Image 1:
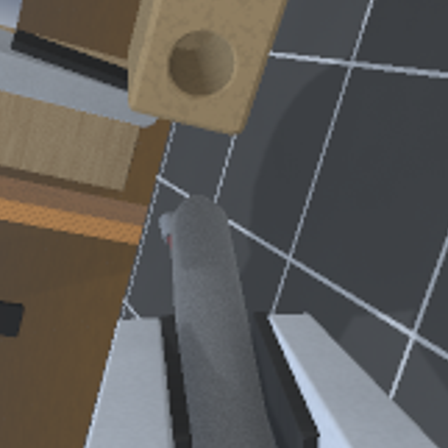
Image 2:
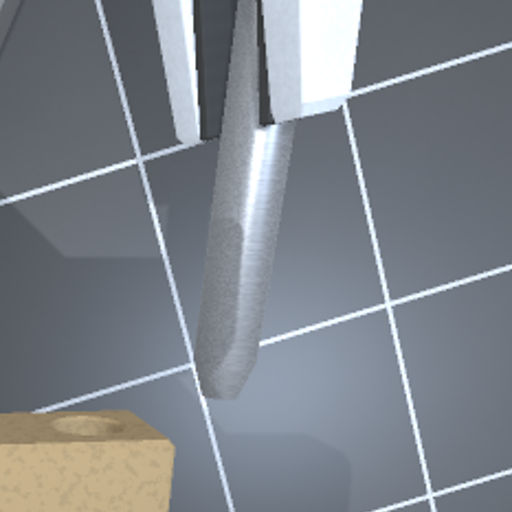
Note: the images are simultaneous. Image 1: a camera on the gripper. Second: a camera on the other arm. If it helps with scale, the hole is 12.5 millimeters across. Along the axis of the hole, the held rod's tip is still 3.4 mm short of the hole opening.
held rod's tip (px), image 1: (197, 209)
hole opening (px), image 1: (202, 66)
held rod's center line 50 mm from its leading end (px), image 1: (216, 362)
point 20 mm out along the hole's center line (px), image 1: (212, 101)
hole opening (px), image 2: (88, 425)
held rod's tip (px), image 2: (219, 395)
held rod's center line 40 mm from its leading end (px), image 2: (251, 169)
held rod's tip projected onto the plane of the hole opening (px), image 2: (217, 412)
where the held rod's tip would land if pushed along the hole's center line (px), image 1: (195, 201)

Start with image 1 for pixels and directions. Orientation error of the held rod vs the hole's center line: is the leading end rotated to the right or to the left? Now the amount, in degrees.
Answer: right, 1°

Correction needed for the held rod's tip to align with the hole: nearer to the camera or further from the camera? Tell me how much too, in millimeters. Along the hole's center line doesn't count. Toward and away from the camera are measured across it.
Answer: nearer, 28 mm

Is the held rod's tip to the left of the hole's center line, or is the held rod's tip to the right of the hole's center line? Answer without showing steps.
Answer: left

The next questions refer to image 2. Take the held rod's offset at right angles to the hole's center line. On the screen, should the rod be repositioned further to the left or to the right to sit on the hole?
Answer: It should be repositioned further to the left.

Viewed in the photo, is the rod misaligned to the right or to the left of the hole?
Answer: Right
